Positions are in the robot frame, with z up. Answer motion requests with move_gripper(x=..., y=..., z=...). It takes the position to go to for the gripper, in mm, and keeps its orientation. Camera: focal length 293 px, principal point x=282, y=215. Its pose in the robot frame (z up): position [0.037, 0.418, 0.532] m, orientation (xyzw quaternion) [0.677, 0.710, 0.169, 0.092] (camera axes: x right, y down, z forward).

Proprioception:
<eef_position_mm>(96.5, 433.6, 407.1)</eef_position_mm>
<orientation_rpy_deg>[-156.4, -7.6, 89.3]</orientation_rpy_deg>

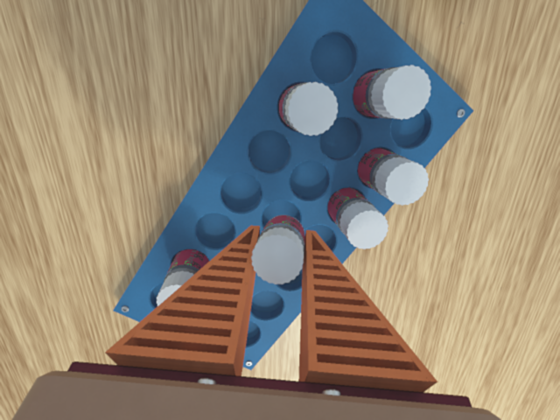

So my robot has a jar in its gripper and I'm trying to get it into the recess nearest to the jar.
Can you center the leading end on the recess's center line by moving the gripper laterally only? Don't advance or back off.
move_gripper(x=95.5, y=433.7, z=407.1)
